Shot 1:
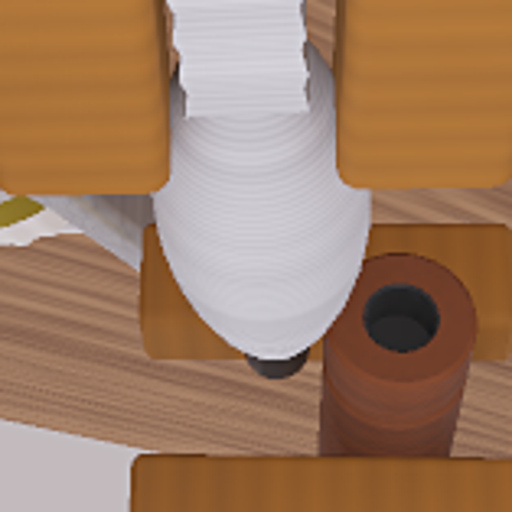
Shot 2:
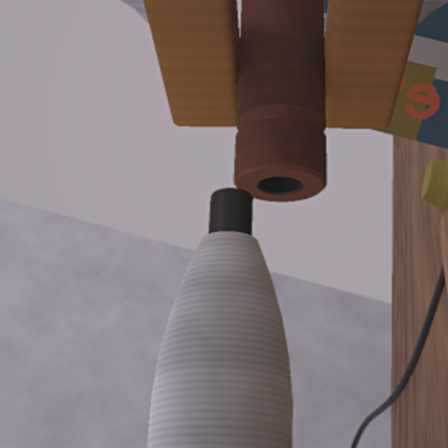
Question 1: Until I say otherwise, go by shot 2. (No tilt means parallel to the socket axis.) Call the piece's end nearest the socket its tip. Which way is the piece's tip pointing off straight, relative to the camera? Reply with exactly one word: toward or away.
away
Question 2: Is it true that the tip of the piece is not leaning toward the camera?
Yes
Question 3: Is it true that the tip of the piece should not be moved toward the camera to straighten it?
No
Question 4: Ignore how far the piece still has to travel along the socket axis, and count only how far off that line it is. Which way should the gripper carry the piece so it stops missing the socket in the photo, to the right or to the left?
It should carry it to the right.
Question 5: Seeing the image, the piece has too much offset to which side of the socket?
The left
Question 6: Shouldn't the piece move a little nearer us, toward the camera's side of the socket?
No
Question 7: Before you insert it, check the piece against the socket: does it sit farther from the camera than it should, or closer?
Closer
